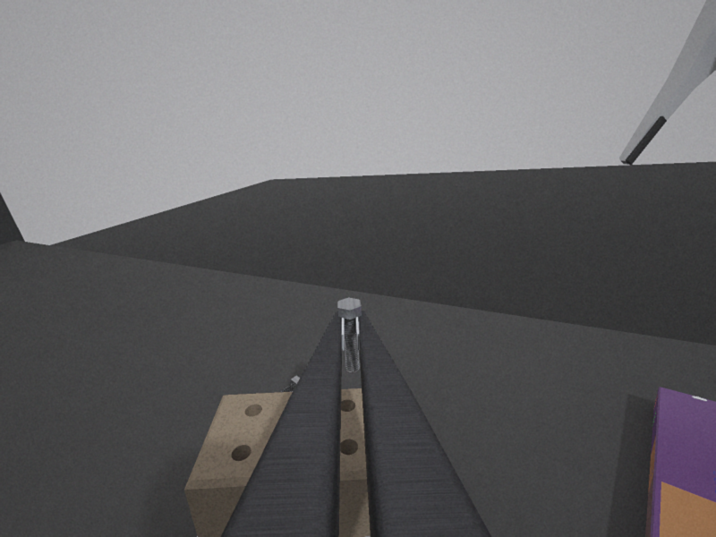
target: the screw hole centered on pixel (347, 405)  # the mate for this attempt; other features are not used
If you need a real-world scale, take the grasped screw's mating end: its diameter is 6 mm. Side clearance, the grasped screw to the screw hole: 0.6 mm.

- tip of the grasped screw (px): (352, 368)
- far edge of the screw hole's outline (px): (347, 399)
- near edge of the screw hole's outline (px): (347, 411)
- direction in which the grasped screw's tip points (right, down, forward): [0.04, 0.93, 0.37]
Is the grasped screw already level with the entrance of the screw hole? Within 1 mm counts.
no
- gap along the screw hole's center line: 11.8 mm
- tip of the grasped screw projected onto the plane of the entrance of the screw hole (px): (353, 390)
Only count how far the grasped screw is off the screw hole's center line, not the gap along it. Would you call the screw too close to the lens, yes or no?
No
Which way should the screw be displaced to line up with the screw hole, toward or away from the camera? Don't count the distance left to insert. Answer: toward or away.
toward
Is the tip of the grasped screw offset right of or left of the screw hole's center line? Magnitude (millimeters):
2.9 mm right
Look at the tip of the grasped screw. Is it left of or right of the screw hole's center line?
right
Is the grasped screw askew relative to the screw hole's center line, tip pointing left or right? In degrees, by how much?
1° right
